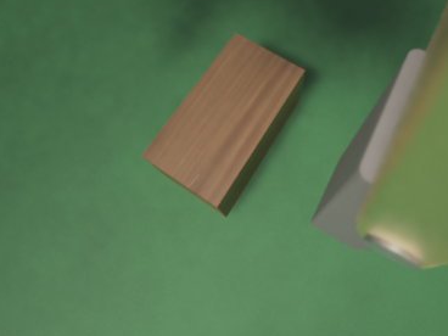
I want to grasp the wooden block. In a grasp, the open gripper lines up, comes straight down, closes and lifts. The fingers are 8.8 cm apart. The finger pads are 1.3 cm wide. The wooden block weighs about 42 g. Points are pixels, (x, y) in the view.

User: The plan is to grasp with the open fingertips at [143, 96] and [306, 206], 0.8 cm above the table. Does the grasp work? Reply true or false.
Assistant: true
